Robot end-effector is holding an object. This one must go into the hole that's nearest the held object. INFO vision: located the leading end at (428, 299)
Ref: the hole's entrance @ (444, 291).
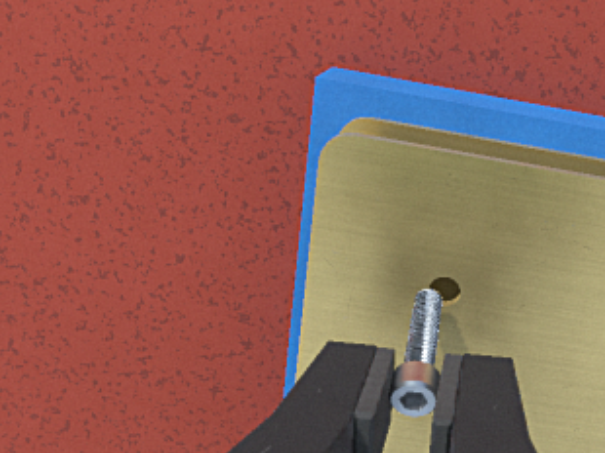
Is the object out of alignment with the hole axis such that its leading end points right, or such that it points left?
left

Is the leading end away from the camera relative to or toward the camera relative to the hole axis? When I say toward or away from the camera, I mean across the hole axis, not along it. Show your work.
Leading end at (428, 299), hole at (444, 291)
Gap along the axis ≈ 2.0 mm
Pushed straight in, it lands at (430, 293)
Its miss has a component of 4.9 px away from the camera
Scale that way ≈ 6.28 px/mm
Offset = 4.9 / 6.28 = 0.8 mm
=> away

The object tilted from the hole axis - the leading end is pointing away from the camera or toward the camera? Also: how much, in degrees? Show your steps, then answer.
If it were straight, the object would be seen about 26° from end-on
It's seen about 40° from end-on
Its tail end leans 40 - 26 = 14° away from the camera, so its leading end points toward the camera
=> 14° toward
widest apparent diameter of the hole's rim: 32 px
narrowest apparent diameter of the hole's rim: 29 px
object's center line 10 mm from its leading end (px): (421, 347)
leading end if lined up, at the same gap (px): (443, 297)
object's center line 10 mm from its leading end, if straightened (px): (419, 332)
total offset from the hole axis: 2.1 mm
